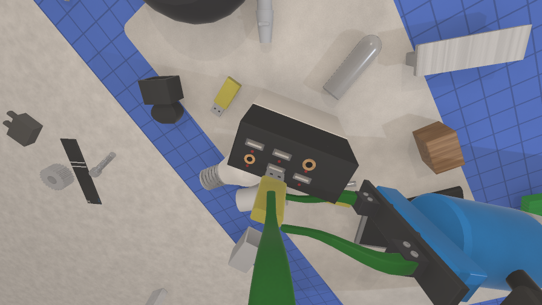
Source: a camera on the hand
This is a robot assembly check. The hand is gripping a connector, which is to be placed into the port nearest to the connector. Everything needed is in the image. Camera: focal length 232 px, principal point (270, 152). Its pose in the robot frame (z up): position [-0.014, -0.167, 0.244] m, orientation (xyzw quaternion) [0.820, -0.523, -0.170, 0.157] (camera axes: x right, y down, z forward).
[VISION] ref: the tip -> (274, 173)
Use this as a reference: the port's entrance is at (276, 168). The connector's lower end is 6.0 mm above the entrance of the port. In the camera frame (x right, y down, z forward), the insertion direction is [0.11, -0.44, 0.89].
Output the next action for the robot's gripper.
It's lined up and straight, so push it straight in.
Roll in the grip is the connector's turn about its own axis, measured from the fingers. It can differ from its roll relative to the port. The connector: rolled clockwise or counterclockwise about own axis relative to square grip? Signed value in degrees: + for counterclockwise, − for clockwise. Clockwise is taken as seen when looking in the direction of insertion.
-19
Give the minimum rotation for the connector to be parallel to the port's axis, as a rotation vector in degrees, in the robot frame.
[0, 0, 0]
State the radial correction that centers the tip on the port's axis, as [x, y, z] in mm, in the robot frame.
[0.1, -0.1, 0.0]
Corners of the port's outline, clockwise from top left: (268, 162), (285, 169), (283, 174), (266, 168)
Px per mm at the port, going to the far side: 1.3
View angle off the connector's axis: 32 deg
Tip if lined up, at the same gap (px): (275, 173)
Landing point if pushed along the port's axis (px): (275, 168)
